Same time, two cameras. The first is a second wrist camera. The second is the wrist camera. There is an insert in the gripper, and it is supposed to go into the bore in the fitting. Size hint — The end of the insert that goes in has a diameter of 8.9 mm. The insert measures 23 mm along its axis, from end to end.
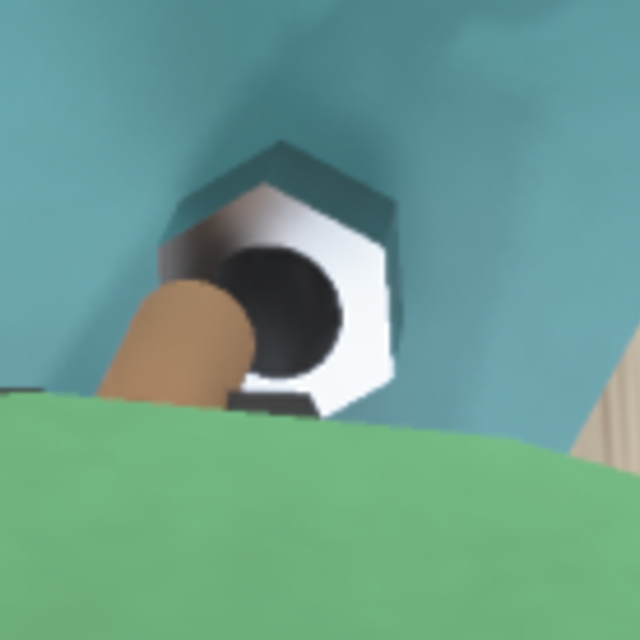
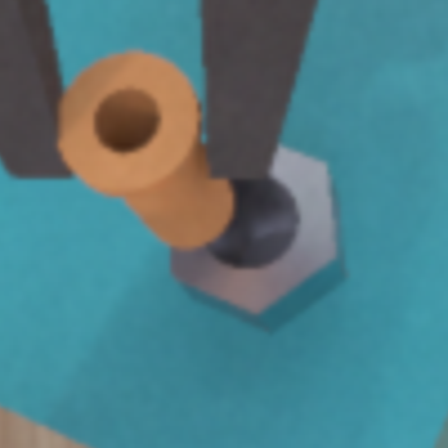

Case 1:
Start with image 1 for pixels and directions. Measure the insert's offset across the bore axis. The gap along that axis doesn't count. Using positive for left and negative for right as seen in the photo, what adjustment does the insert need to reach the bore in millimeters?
-4.7 mm
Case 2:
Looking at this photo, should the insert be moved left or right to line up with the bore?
It should be moved right.
